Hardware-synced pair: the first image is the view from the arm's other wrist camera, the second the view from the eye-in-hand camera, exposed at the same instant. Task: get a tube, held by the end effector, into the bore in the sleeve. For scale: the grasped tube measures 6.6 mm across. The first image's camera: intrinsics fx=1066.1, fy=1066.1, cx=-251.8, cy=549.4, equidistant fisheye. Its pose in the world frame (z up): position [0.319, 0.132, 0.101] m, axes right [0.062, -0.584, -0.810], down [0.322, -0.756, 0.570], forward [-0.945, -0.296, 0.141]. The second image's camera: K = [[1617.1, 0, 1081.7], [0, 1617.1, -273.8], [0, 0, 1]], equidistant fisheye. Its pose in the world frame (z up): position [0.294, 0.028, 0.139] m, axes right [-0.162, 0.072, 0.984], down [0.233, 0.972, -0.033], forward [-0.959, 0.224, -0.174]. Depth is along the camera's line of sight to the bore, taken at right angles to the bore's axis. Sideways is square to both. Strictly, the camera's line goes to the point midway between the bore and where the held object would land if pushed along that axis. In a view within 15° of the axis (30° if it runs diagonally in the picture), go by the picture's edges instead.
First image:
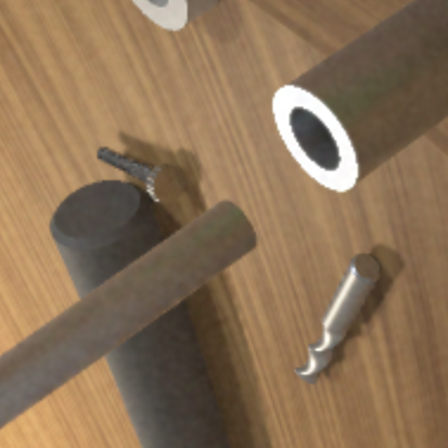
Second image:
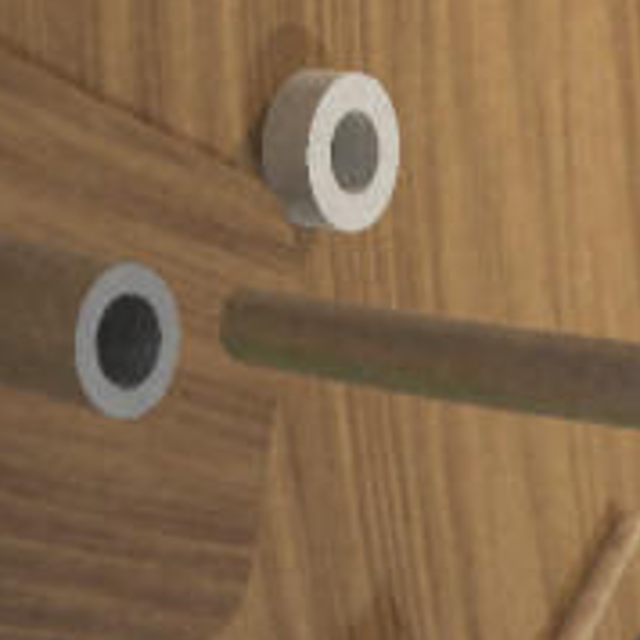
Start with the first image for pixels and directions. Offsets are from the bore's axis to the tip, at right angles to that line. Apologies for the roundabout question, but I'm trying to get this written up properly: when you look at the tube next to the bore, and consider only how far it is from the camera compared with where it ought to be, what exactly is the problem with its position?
It's too far from the camera
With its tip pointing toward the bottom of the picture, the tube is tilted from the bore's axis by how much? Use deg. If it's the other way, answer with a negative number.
0.0
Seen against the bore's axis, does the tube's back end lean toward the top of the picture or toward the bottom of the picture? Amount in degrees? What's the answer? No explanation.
0.0°
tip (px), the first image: [238, 224]
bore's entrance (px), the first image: [314, 139]
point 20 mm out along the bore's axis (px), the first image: [190, 225]
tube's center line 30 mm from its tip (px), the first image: [34, 368]
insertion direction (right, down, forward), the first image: [0.81, -0.57, -0.14]
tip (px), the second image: [244, 324]
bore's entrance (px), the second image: [129, 341]
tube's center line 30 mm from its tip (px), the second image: [555, 375]
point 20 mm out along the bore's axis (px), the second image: [303, 378]
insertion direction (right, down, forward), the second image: [-0.98, 0.03, 0.17]
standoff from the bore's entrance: 14.0 mm
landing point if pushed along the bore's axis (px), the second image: [125, 300]
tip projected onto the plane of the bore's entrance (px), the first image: [322, 164]
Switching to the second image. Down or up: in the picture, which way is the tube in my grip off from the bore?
up
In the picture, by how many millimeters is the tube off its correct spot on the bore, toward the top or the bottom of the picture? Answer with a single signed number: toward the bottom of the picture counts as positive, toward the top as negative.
-3.5 mm
